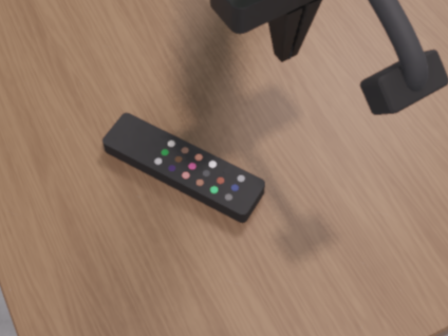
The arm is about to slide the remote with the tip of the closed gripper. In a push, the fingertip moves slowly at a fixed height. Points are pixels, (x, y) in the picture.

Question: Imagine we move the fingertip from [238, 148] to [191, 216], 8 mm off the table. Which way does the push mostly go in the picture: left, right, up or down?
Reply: down

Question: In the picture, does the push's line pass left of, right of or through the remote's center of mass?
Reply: Right of it

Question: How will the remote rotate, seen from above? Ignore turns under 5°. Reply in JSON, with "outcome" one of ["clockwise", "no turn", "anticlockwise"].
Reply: {"outcome": "clockwise"}
